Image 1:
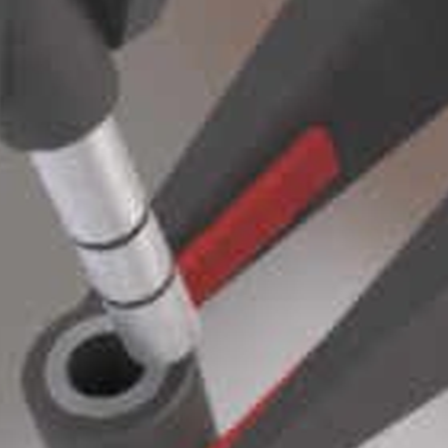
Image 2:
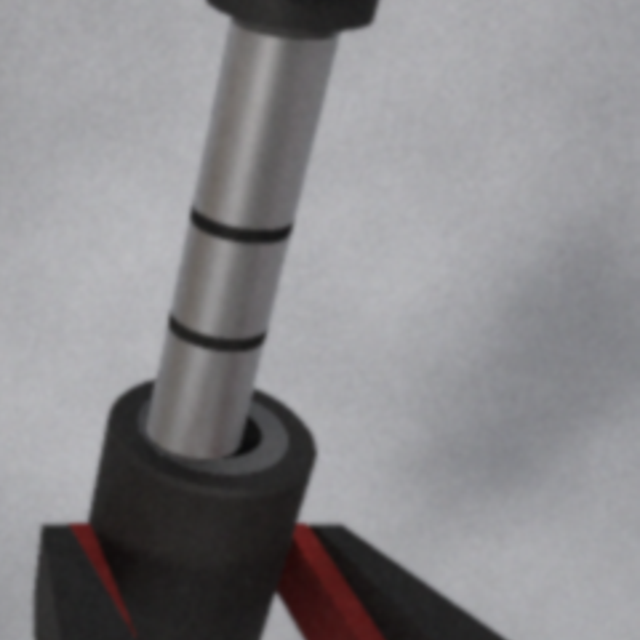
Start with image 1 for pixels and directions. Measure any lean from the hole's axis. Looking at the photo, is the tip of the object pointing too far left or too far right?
It's pointing too far right.
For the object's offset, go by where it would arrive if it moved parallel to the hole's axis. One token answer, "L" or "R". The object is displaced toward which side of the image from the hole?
R
